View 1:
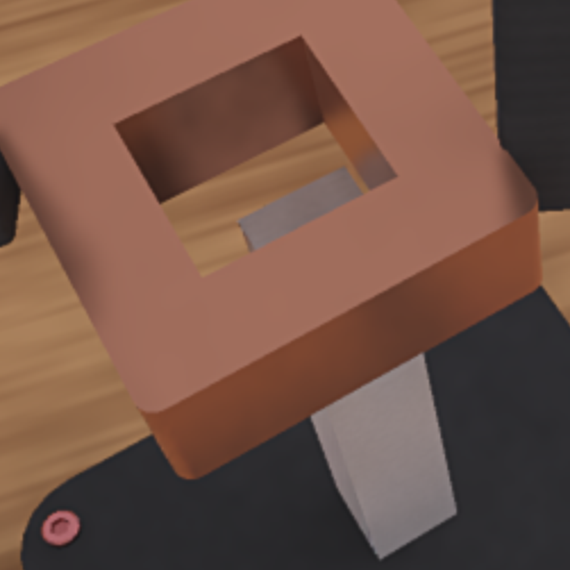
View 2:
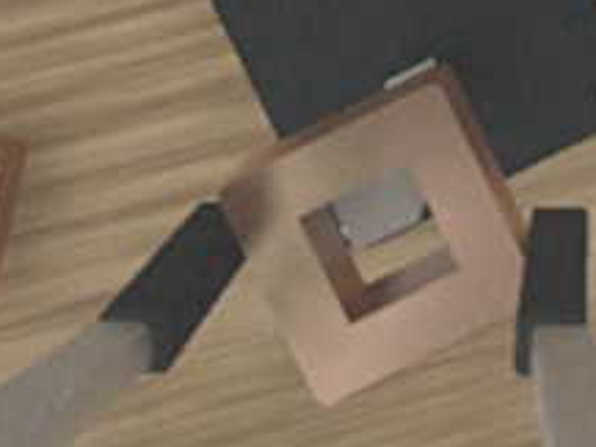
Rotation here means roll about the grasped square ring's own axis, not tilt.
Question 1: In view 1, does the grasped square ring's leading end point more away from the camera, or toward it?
away

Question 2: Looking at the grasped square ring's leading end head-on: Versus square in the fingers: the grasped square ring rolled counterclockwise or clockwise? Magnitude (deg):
clockwise, 27°
